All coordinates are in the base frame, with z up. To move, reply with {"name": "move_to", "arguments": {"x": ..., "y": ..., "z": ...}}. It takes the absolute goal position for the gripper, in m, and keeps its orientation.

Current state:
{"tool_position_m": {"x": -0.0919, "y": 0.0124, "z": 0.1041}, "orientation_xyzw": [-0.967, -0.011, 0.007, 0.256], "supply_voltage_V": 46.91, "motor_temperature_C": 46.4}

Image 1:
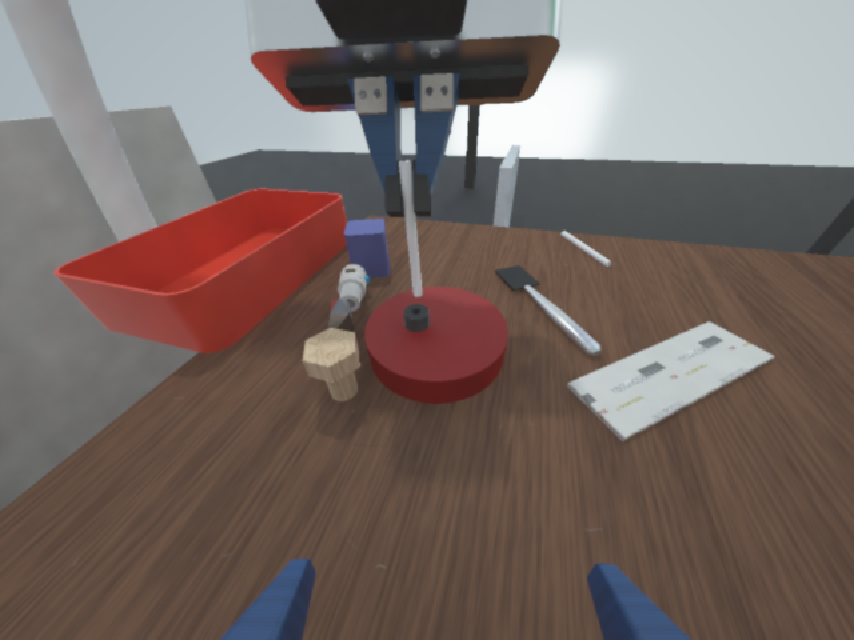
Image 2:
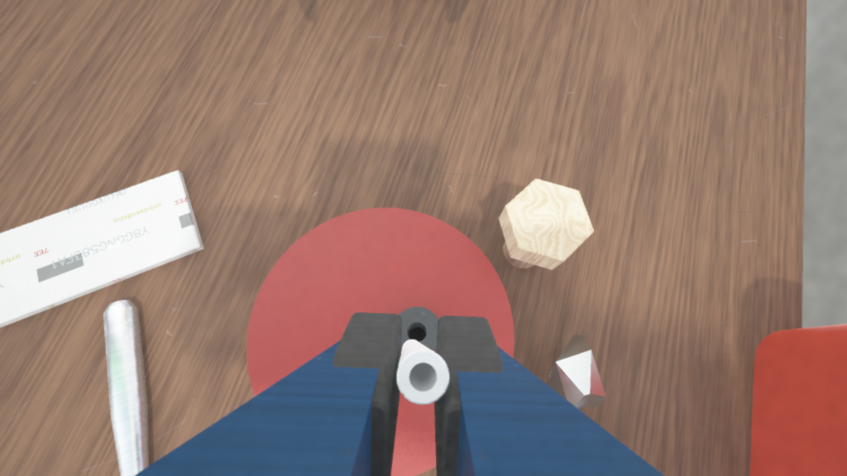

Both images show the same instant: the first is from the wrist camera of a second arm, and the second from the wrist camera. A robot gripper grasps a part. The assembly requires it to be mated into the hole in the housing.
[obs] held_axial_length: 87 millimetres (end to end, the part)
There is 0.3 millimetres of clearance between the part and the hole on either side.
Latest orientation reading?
[-0.967, -0.011, 0.007, 0.256]
